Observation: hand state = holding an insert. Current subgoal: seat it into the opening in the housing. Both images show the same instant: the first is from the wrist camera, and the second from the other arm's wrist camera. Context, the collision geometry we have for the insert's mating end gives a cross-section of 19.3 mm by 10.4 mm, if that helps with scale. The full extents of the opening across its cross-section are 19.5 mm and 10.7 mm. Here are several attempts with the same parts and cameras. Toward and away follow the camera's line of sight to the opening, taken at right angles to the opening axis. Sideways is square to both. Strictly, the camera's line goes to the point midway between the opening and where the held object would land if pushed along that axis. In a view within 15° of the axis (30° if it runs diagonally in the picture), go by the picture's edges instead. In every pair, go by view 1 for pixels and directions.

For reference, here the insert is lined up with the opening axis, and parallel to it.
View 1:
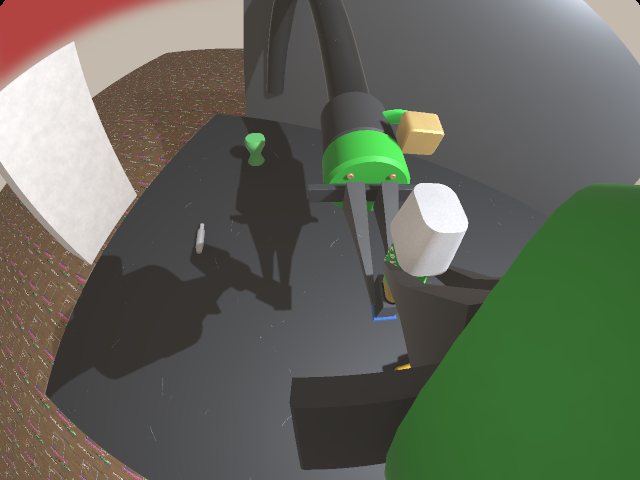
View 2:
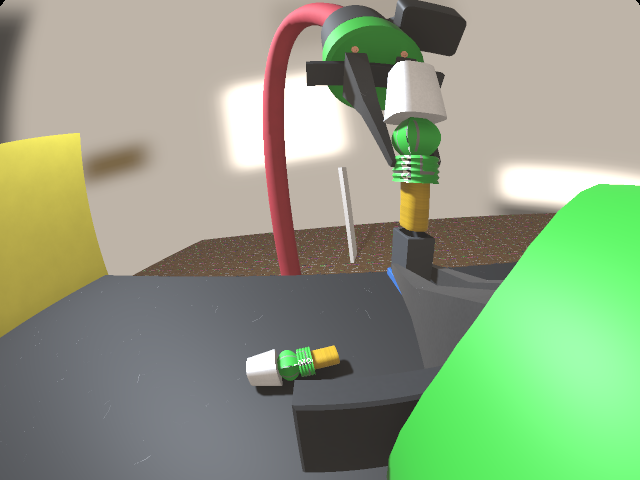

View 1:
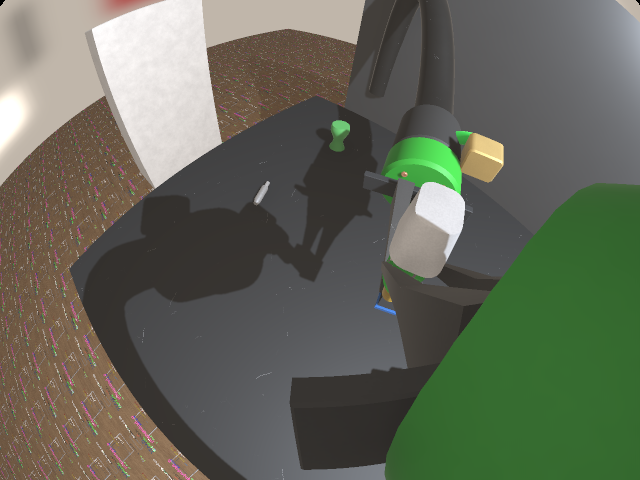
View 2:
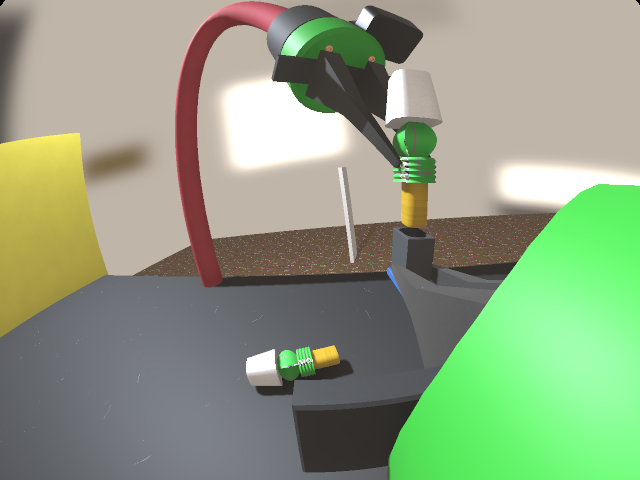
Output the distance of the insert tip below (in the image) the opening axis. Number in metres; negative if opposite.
0.0058
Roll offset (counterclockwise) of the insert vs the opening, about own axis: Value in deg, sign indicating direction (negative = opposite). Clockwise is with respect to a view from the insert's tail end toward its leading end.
-3
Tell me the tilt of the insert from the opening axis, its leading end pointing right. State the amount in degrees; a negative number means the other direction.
0
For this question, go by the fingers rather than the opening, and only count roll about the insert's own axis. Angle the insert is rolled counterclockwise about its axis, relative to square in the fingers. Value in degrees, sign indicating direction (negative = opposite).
-28
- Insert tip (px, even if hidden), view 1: (392, 288)
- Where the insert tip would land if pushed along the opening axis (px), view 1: (391, 289)

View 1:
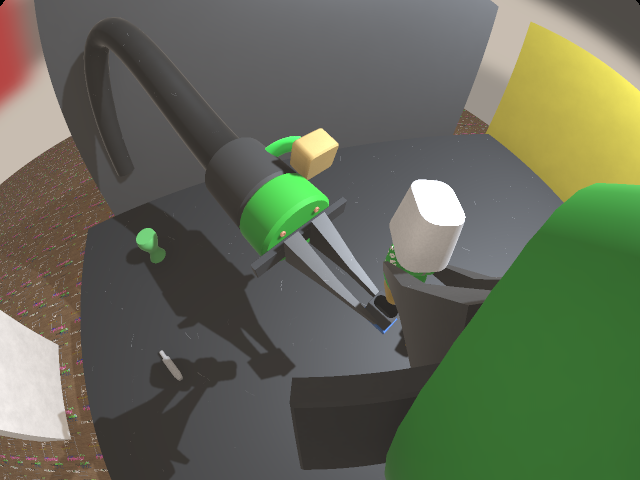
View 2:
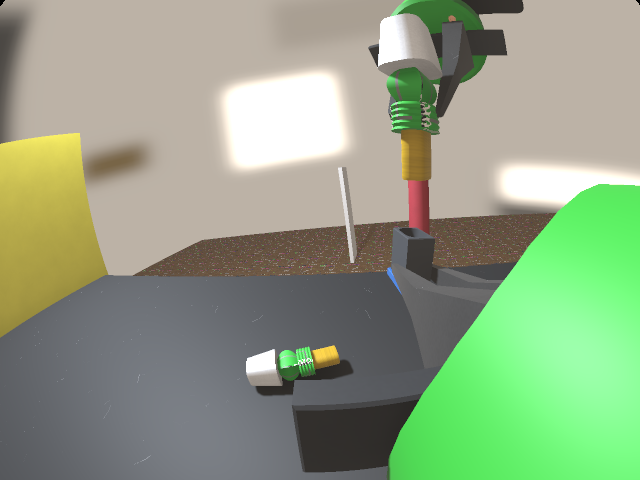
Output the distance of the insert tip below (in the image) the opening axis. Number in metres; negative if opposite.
-0.0018
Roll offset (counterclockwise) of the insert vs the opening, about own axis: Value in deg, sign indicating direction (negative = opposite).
-43
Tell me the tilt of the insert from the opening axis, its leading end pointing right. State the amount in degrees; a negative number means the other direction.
1
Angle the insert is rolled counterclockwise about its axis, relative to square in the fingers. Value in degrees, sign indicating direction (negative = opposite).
-2
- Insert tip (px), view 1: (392, 290)
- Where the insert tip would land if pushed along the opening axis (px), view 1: (383, 304)

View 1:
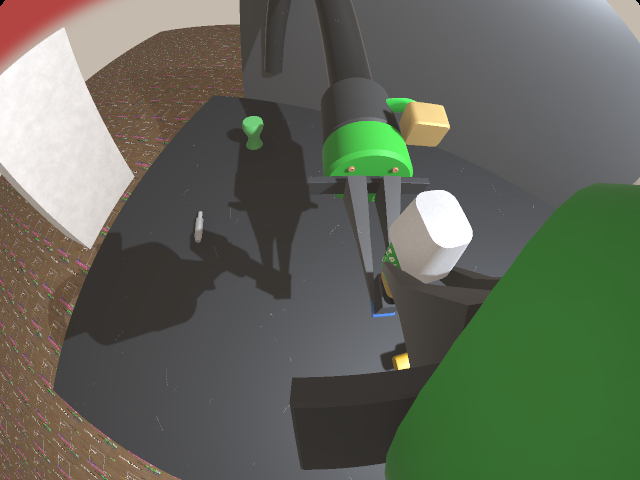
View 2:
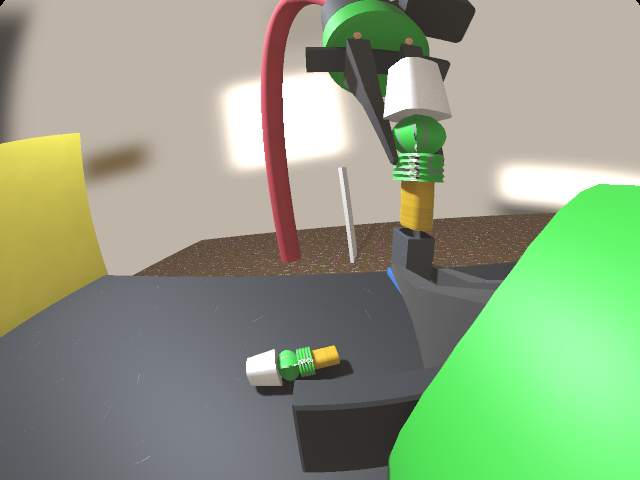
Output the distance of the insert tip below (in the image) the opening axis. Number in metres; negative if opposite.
-0.0026
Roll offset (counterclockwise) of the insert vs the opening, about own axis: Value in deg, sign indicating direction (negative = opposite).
10
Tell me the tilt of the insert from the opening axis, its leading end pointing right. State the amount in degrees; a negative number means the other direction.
0
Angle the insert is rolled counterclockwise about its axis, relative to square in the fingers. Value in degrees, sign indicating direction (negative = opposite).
10
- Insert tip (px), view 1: (391, 283)
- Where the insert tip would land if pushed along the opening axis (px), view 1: (389, 285)

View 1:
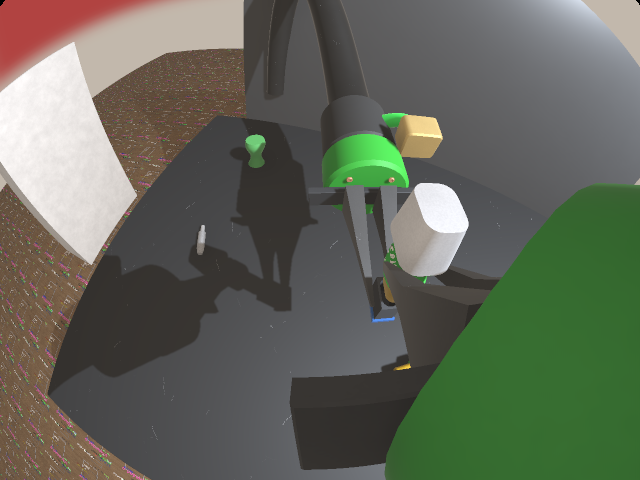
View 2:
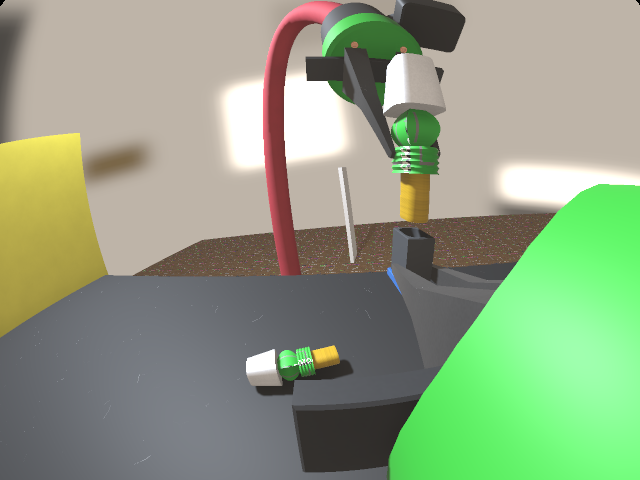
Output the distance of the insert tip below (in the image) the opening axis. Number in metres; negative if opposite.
0.0001
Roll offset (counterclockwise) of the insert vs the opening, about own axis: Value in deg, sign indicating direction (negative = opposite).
0
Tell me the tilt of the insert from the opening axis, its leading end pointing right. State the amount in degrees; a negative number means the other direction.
0
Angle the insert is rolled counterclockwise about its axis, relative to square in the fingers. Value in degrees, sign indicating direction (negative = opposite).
0
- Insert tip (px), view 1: (391, 288)
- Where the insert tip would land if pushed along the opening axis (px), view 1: (389, 292)

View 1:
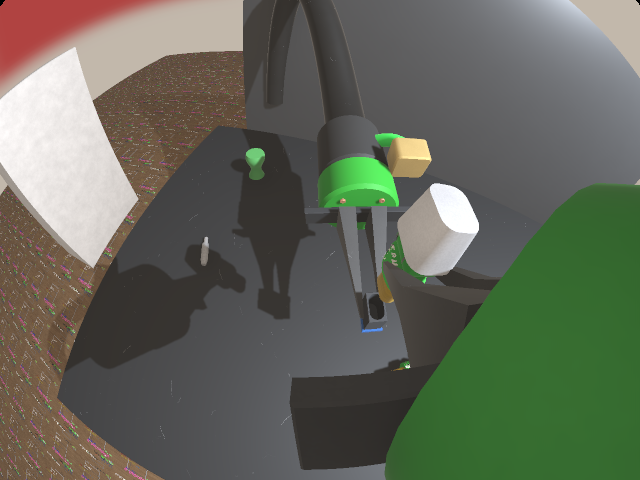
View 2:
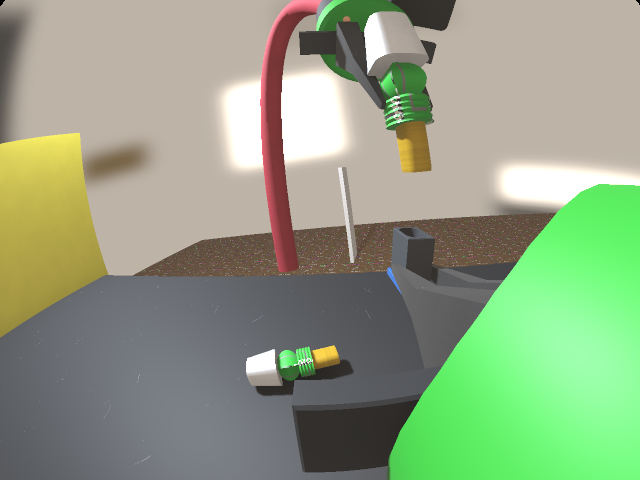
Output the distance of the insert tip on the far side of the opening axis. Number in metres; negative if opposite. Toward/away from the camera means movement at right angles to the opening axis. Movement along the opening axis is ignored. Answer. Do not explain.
0.0013
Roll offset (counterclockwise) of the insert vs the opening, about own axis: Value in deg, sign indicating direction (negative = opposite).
0
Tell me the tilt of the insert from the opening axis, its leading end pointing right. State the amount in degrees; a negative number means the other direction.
-7
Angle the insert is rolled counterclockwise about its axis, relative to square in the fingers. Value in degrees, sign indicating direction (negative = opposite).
0
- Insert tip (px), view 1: (385, 288)
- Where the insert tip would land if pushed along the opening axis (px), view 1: (376, 304)
